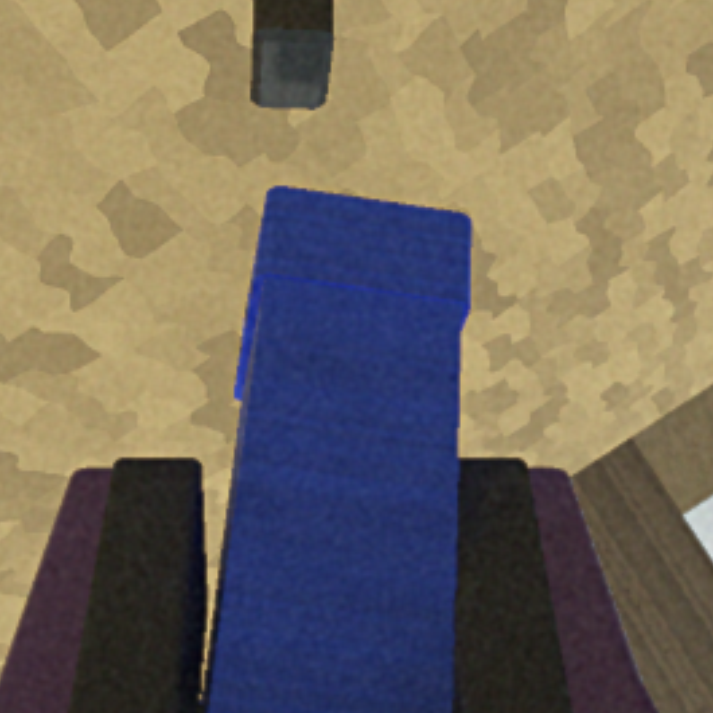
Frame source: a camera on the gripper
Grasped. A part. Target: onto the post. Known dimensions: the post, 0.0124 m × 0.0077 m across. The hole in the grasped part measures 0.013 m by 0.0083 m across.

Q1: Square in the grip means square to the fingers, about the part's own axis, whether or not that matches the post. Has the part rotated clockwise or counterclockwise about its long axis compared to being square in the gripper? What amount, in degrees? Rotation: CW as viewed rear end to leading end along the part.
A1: clockwise, 7°
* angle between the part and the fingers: 23°
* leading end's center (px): (352, 267)

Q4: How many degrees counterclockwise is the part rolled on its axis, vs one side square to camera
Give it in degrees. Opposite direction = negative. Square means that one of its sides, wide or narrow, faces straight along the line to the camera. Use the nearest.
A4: -6
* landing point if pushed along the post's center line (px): (348, 97)

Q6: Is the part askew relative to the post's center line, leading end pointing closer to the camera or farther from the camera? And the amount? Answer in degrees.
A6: farther, 2°

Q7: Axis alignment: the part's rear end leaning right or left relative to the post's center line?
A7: left

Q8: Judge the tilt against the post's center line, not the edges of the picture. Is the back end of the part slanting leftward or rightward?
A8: It slants leftward.

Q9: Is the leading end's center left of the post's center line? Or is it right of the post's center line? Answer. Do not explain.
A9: right
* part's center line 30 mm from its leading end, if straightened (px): (360, 603)
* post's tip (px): (291, 76)

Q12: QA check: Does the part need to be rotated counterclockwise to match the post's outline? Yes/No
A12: Yes

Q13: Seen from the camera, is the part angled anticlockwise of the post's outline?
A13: No

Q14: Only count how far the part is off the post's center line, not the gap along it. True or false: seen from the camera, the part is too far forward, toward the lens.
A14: False

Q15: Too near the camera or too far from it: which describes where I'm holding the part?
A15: Too far from it.
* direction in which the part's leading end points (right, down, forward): [0.09, -0.74, 0.67]
